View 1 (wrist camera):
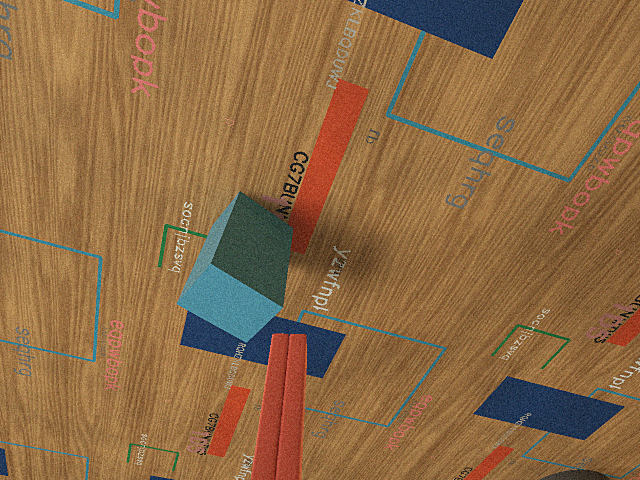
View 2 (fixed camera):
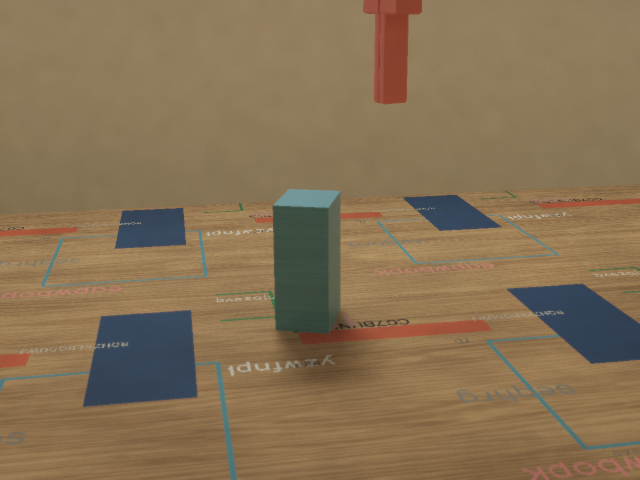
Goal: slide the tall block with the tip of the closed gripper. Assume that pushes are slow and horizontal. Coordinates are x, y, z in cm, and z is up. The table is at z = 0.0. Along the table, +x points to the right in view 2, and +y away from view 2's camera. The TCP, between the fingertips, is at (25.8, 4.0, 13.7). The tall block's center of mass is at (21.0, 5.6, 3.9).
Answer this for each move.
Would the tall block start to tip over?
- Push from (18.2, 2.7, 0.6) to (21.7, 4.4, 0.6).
No
